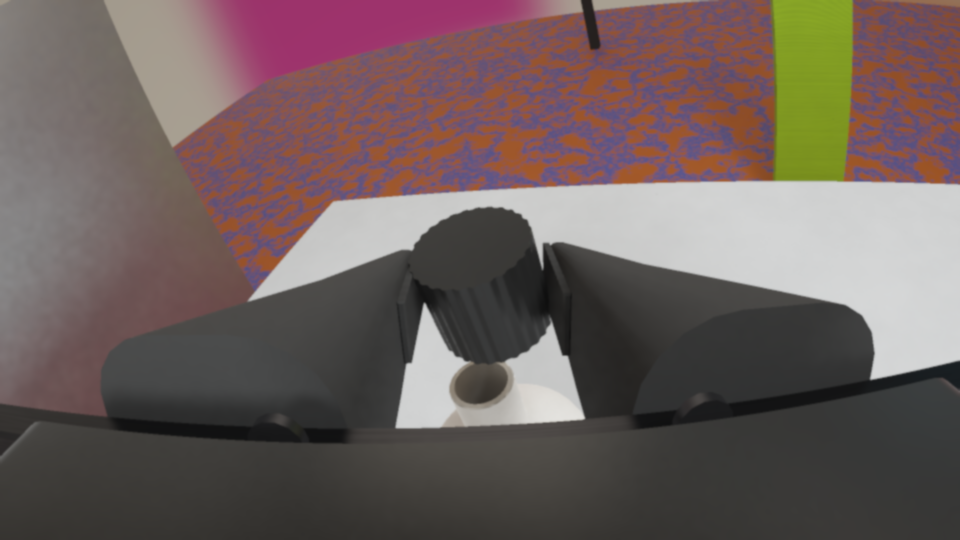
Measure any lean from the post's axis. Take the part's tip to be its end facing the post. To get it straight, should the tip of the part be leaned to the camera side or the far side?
Lean it 3° to the camera side.

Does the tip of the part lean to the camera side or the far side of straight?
It leans to the far side, by 3°.

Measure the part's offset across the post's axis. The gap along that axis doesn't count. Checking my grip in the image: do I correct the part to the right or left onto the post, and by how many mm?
Left, 7.4 mm

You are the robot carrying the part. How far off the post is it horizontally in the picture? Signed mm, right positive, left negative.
+7.4 mm

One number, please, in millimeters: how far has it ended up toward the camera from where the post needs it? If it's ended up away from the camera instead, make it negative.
+7.8 mm

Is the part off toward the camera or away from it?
toward

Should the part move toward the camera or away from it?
away
